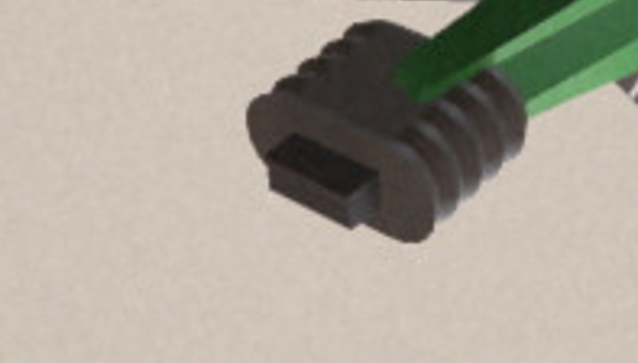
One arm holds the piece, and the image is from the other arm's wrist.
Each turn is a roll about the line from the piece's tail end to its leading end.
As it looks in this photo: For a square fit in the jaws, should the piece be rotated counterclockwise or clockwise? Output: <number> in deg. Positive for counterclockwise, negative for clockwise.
-22.9
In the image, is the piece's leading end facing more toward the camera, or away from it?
Toward
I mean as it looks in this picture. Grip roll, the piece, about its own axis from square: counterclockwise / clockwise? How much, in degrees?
Counterclockwise, 22.9°
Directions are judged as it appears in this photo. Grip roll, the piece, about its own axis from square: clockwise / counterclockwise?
Counterclockwise
